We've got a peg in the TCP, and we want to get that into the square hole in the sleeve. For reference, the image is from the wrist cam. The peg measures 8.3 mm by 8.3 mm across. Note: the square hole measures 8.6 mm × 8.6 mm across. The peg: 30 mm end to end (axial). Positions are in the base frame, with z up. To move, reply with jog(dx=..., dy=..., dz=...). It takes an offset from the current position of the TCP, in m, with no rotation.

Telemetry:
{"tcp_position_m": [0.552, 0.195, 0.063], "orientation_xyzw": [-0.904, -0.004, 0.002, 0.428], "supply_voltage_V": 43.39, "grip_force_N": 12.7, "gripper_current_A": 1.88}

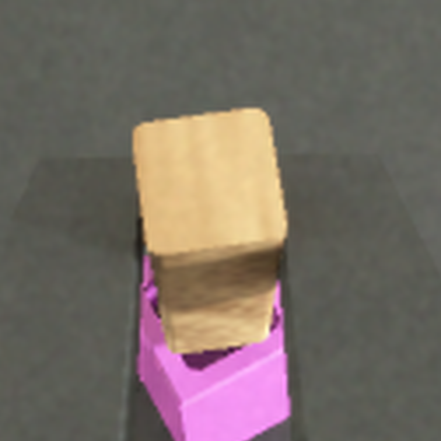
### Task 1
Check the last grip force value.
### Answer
12.7 N
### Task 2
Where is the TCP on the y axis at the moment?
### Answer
0.195 m
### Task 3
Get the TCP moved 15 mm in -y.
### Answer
jog(dx=0.000, dy=-0.015, dz=0.000)
